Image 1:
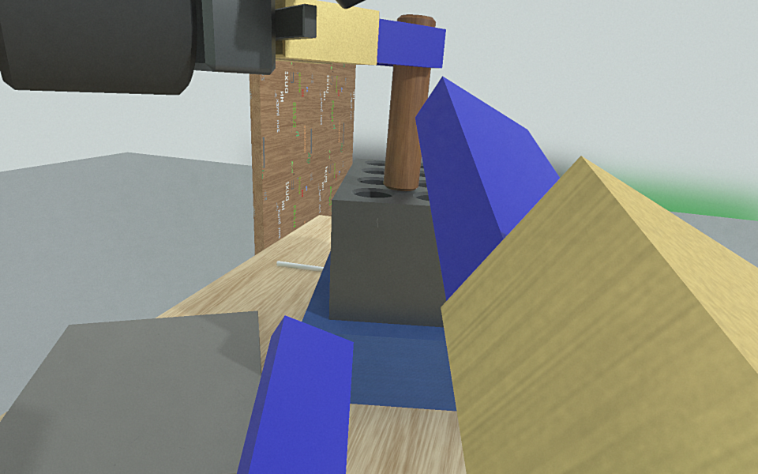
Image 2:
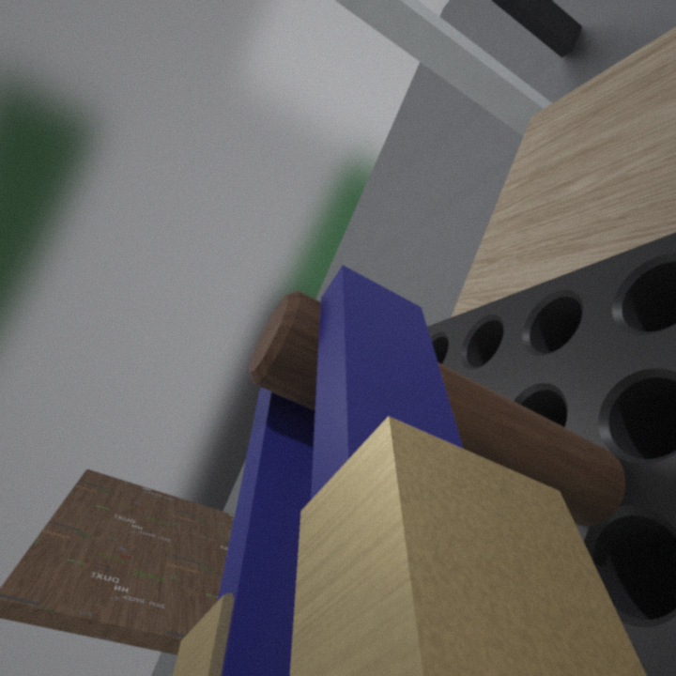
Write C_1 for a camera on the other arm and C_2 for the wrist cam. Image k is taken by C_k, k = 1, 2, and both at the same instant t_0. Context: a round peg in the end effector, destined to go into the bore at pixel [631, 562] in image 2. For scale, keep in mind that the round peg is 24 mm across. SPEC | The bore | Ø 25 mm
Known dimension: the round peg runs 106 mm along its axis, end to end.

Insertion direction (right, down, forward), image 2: [0.87, 0.41, 0.29]
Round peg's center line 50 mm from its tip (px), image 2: [459, 424]
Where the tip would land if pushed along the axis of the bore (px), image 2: [594, 488]
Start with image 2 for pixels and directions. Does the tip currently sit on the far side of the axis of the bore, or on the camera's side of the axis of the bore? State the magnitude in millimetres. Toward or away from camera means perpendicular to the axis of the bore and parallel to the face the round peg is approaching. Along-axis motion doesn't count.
Far side, 16.3 mm
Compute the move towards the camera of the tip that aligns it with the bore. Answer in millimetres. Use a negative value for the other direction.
16.3
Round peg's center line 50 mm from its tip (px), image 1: [407, 112]
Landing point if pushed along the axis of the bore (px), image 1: [400, 190]
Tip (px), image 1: [400, 187]
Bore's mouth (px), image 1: [373, 192]
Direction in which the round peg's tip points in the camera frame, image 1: [-0.08, 0.95, 0.31]
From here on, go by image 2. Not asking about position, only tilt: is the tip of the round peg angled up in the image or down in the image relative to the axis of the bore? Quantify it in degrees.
Down, 1°
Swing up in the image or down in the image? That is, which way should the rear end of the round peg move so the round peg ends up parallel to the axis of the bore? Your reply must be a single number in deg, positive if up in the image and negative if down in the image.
-1
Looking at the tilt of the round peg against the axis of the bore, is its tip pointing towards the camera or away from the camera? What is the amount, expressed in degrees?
Towards, 1°
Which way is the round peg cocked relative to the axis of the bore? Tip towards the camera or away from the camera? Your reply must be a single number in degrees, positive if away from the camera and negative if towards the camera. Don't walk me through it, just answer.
-1
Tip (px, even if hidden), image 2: [590, 486]
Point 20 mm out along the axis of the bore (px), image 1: [374, 162]
